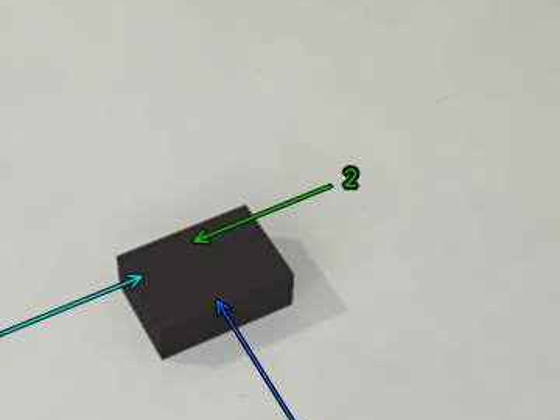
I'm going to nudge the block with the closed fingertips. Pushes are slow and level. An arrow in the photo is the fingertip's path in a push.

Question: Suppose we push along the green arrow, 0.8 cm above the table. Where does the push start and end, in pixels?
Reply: From (330, 186) to (194, 240)

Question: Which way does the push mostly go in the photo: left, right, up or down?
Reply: left

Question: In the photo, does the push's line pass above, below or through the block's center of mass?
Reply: Above it

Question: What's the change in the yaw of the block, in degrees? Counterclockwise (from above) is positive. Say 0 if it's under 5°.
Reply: 46
